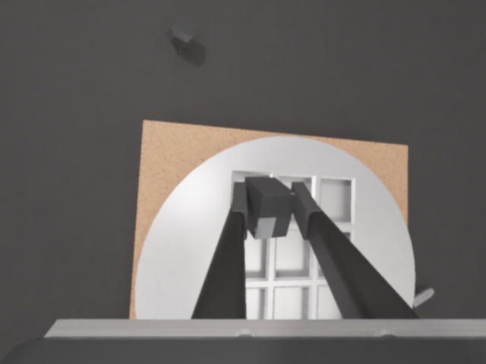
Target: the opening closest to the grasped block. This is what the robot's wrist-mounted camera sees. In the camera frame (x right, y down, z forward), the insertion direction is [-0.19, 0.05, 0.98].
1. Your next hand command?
Tilt the grasped block's back end 10.6° to the left and 24.3° toward the top of the picture, pivoting on its leading end. Then push it straight in.
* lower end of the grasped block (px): (256,196)
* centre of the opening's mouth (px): (251,197)
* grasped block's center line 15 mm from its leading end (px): (265,206)
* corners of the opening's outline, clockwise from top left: (234,172), (270,175), (268,221), (231,220)
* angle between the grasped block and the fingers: 20.7°
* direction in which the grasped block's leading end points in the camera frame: [-0.35, -0.37, 0.86]
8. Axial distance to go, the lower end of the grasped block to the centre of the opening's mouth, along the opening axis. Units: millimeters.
Hard to tell from nearly end-on: about 8 to 27 mm. A side view would help.
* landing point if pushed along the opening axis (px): (251,195)
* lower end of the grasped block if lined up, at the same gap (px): (256,197)
